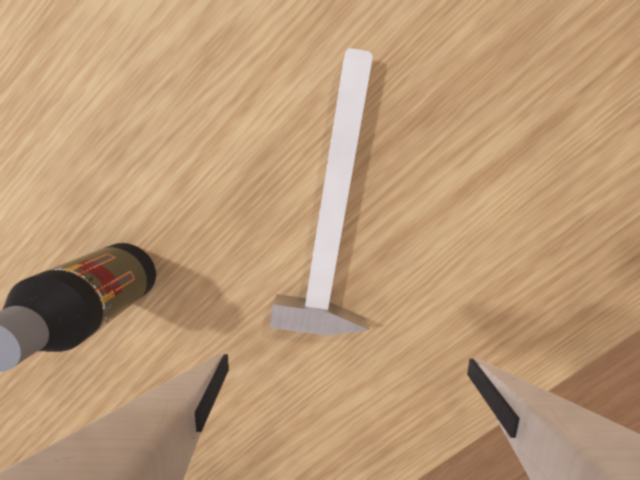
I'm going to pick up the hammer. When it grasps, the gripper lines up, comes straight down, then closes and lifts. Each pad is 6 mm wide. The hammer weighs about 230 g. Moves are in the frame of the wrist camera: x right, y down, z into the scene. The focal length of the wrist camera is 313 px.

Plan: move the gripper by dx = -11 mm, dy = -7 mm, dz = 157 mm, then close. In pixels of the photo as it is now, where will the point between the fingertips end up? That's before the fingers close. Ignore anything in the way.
[317, 279]

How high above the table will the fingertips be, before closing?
6 mm

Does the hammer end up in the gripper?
Yes
